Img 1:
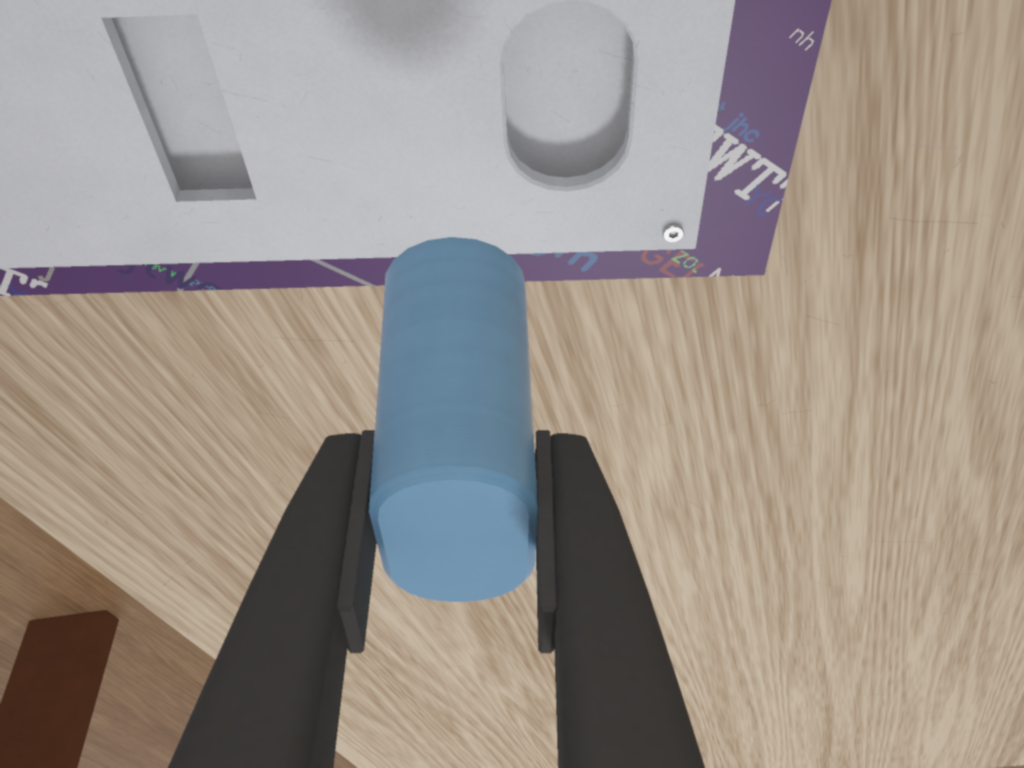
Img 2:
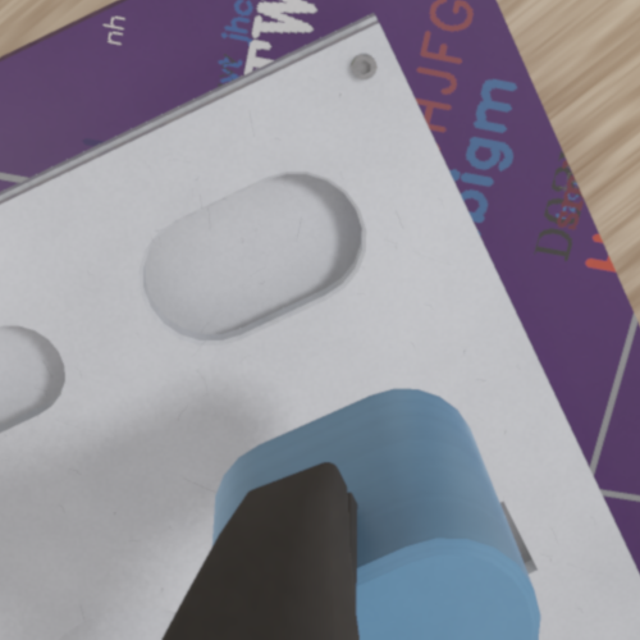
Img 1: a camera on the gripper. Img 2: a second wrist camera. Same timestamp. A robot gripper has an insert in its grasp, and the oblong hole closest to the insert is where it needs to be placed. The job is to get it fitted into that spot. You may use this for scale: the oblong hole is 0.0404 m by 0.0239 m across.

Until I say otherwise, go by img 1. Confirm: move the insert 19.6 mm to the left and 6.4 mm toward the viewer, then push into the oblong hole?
No. That move goes the wrong way. Swing the insert's tail end 2 degrees toward the viewer, pivoting on its leading end. Roll it 2 degrees anticlockwise, as seen from its tail end. Shift the insert 19.6 mm to the right and 6.4 mm toward the viewer. Then push it straight in.
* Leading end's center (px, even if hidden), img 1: [457, 317]
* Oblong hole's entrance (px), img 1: [568, 104]
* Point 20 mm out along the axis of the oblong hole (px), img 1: [573, 171]
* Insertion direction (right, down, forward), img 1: [0.00, -0.78, 0.63]
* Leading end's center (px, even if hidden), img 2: [345, 480]
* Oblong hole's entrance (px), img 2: [253, 260]
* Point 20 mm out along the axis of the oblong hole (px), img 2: [250, 303]
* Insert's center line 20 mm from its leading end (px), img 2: [357, 558]
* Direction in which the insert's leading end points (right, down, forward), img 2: [-0.10, -0.21, 0.97]
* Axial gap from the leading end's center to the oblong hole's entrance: 48.7 mm
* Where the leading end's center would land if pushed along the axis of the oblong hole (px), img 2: [331, 338]
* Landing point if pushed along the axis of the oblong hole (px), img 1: [466, 133]
